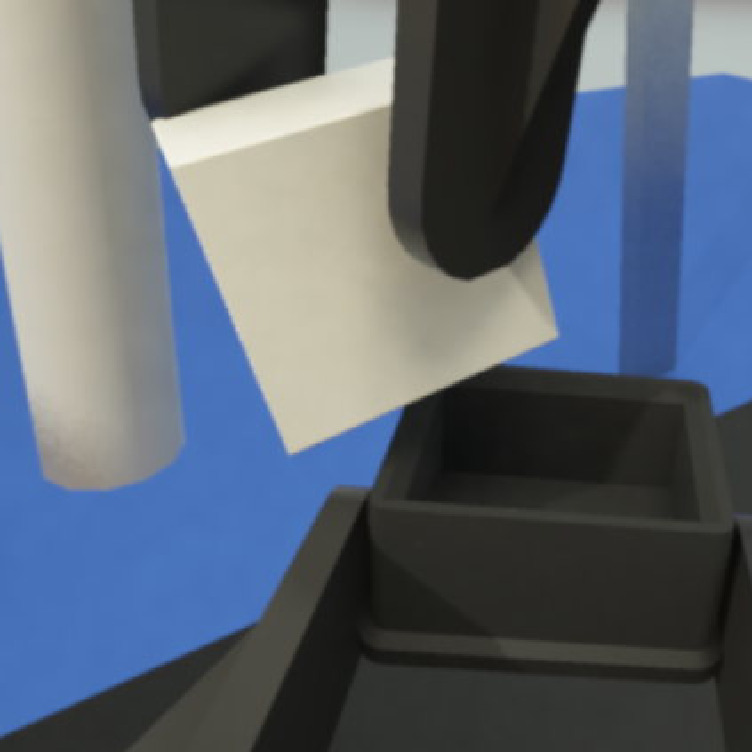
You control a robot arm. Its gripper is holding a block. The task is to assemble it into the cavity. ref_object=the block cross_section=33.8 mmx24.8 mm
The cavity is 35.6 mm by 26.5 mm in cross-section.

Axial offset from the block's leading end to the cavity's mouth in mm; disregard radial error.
8.9 mm

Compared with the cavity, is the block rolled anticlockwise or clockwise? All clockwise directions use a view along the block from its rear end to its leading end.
Anticlockwise

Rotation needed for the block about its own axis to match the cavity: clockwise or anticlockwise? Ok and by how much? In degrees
30 degrees clockwise

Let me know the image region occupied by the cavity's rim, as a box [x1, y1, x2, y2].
[403, 372, 703, 511]

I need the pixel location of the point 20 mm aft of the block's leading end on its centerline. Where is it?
x=356, y=213

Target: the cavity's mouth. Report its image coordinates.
x=560, y=435

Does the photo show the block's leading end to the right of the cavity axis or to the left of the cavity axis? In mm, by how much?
21.1 mm left

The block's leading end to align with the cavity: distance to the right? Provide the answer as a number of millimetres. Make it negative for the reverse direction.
21.1

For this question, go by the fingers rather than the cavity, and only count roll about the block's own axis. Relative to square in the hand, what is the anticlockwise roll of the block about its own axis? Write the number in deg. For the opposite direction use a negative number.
-25

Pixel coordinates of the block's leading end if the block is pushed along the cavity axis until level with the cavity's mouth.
x=401, y=412

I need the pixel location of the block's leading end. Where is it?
x=401, y=354

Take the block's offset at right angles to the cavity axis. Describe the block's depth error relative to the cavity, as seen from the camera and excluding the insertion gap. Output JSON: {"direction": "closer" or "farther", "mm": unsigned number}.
{"direction": "farther", "mm": 4.8}

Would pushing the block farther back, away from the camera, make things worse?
Yes

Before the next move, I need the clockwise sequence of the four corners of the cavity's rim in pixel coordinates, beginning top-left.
x=443, y=372, x=685, y=392, x=703, y=511, x=403, y=489

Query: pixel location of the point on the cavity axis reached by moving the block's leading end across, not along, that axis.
x=566, y=377

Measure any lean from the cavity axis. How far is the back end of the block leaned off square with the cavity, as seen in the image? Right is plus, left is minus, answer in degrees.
-15°

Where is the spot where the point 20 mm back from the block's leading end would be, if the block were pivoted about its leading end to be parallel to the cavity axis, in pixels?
x=402, y=209
